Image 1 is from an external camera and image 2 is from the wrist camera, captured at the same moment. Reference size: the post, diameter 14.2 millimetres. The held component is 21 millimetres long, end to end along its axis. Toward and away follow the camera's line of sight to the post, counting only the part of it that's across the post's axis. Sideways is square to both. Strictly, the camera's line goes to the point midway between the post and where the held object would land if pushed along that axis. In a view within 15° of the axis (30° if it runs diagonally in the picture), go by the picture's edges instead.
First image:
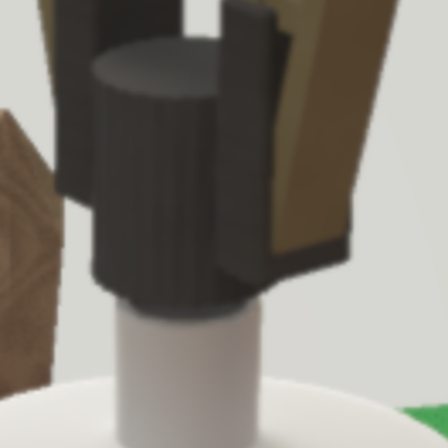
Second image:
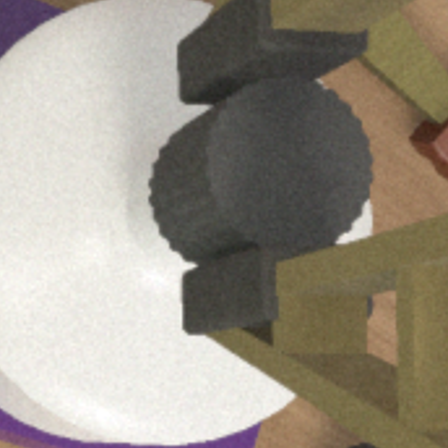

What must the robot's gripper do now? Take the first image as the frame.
It's lined up and straight, so guide it straight on.

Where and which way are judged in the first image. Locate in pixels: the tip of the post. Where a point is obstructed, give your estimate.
x=188, y=298

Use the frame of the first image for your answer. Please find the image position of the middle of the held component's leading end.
x=186, y=273

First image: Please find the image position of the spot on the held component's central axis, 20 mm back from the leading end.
x=189, y=78

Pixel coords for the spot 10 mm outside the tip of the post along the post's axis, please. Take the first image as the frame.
x=189, y=203

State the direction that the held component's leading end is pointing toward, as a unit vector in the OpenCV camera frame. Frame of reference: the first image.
[0.08, 0.90, 0.43]

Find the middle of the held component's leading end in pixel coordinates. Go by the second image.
x=224, y=194

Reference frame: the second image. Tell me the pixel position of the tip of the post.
x=216, y=196

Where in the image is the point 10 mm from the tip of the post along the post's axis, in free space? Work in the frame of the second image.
x=244, y=184

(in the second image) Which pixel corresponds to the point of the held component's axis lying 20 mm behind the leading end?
x=286, y=166

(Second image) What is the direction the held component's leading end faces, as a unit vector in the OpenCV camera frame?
[-0.29, 0.02, 0.96]

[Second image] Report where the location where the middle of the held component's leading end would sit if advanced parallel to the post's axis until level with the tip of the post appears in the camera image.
x=217, y=197

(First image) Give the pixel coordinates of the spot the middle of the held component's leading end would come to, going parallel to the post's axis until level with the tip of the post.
x=186, y=298
